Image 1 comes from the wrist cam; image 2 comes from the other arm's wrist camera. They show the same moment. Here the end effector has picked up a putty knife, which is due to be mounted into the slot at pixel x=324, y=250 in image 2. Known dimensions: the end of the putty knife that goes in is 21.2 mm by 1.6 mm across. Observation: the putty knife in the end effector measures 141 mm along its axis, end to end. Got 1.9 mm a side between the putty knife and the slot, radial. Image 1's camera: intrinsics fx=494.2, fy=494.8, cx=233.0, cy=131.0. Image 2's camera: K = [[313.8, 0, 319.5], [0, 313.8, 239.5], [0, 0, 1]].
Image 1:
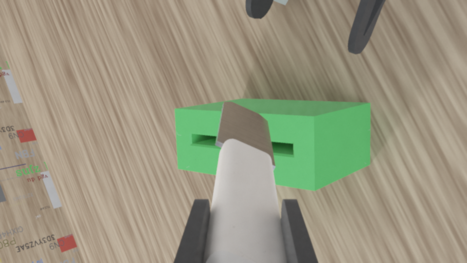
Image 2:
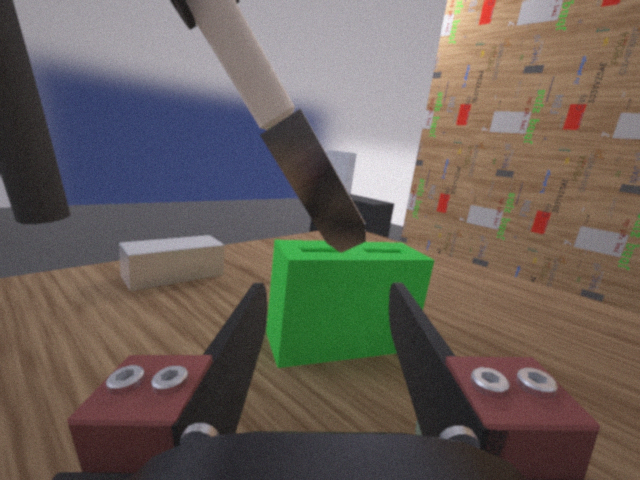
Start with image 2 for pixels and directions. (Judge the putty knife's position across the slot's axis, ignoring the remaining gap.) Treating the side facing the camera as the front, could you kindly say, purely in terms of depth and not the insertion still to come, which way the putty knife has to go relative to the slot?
Toward the back

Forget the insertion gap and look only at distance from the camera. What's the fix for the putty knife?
Move it away from the camera.

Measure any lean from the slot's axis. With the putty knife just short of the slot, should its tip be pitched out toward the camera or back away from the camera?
Out toward the camera

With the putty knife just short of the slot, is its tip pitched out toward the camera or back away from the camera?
Back away from the camera

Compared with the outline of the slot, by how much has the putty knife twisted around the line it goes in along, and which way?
Clockwise, 29°.

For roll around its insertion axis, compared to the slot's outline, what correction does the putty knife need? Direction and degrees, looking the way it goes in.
Counterclockwise 29°

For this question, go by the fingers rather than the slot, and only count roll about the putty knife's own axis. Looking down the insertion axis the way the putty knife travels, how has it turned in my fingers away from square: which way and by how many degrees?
Clockwise, 25 degrees

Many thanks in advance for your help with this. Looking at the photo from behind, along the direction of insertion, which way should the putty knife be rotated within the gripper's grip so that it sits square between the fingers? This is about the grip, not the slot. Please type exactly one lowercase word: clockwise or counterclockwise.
counterclockwise

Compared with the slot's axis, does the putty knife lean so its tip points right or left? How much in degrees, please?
right, 36°

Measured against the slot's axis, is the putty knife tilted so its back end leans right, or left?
left
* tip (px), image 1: (245, 108)
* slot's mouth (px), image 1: (269, 147)
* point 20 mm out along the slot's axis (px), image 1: (243, 154)
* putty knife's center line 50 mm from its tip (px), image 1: (245, 140)
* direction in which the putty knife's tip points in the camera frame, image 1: [0.02, -0.28, 0.96]
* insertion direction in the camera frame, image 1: [0.62, -0.14, 0.77]
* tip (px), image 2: (353, 247)
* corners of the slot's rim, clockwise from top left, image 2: (300, 248), (343, 248), (347, 251), (303, 251)
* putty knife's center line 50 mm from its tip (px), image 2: (300, 156)
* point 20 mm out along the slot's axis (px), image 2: (329, 213)
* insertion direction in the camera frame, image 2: [-0.12, 0.96, 0.27]
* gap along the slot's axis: 7.9 mm
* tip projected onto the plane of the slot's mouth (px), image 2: (351, 262)
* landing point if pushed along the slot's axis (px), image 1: (255, 106)

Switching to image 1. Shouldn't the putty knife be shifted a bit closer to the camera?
Yes

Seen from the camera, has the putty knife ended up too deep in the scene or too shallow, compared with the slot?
Too deep
